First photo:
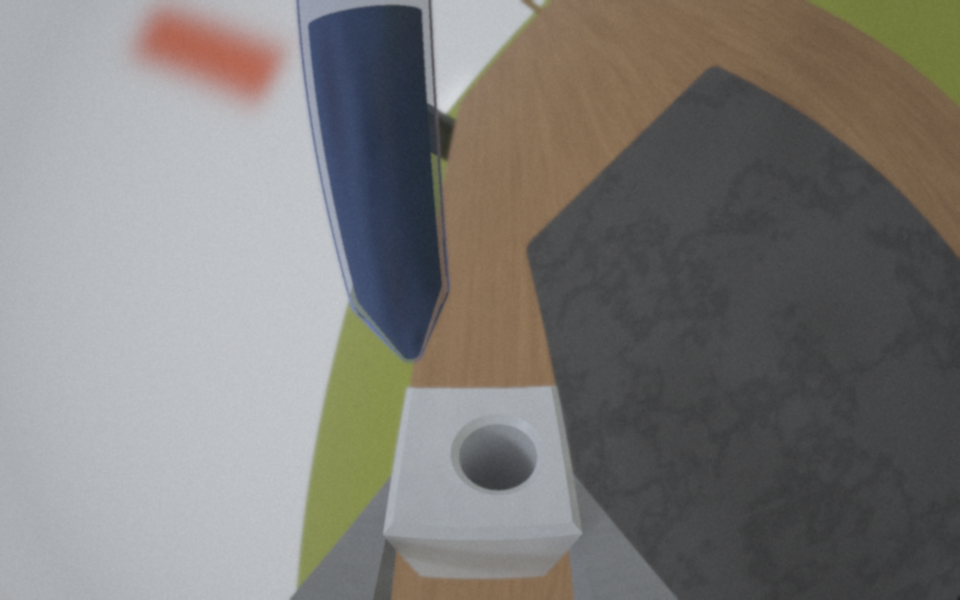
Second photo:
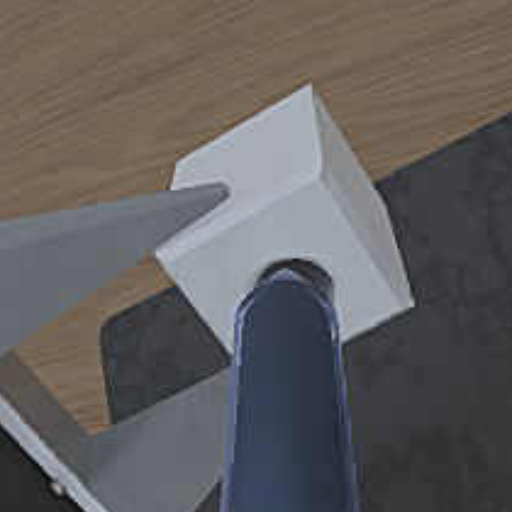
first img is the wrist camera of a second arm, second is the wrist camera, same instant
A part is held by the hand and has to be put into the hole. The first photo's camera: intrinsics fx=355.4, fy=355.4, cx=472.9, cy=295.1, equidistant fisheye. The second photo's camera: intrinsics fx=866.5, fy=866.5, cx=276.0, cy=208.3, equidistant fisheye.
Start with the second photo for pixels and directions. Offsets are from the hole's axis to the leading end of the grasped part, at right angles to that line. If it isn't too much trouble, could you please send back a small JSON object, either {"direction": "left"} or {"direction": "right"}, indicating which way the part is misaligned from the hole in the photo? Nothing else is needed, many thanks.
{"direction": "left"}

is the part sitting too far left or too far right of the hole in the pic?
too far left

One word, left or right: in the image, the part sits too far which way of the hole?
left

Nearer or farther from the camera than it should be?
nearer

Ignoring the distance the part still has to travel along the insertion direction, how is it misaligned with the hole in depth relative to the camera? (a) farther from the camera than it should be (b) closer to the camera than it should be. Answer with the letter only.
b
